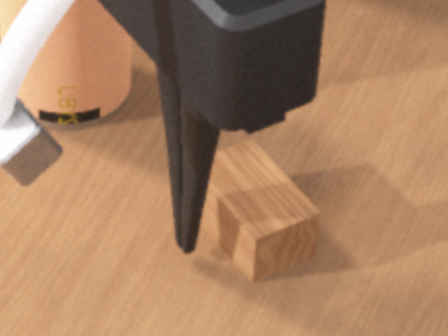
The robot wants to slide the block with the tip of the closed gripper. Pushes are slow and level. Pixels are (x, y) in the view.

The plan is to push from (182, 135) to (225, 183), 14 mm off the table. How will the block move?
It slides along with almost no turn.
